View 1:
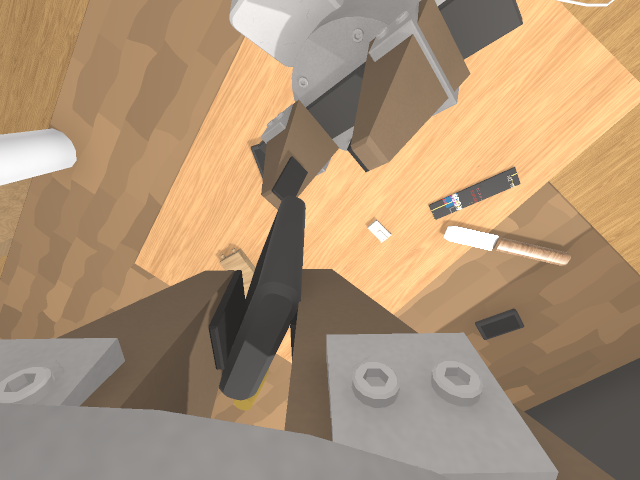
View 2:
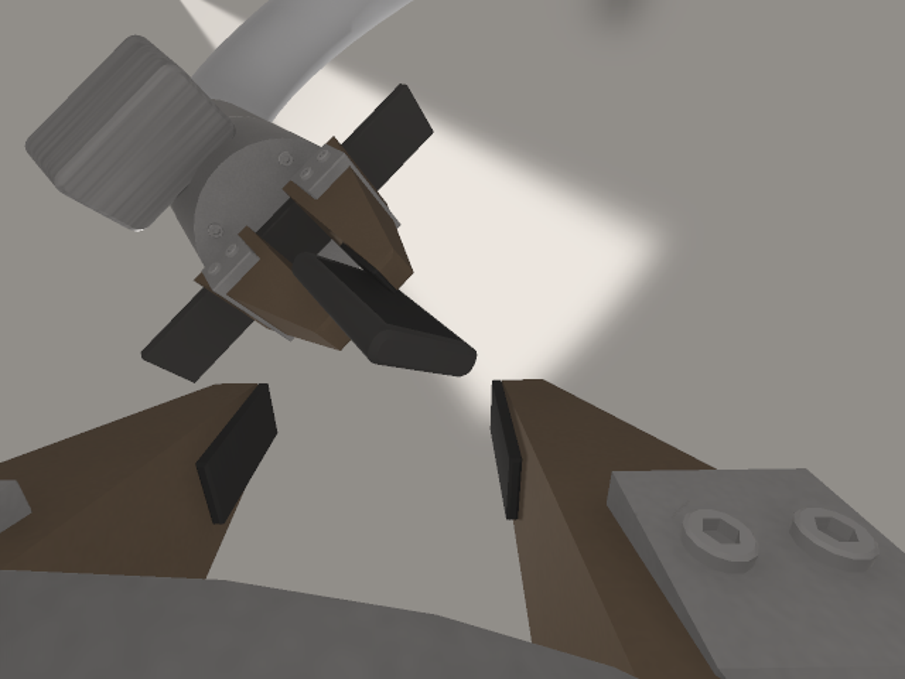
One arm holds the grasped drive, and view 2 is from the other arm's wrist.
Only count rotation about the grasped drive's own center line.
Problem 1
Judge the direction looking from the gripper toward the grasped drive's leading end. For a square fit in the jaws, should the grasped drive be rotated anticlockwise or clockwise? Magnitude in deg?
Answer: anticlockwise, 24 deg
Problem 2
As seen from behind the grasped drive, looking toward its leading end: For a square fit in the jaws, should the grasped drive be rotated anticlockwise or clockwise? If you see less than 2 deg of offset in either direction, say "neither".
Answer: anticlockwise
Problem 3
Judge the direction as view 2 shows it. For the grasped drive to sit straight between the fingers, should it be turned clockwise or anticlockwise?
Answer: clockwise
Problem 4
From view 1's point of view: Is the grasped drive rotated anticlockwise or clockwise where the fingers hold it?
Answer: clockwise
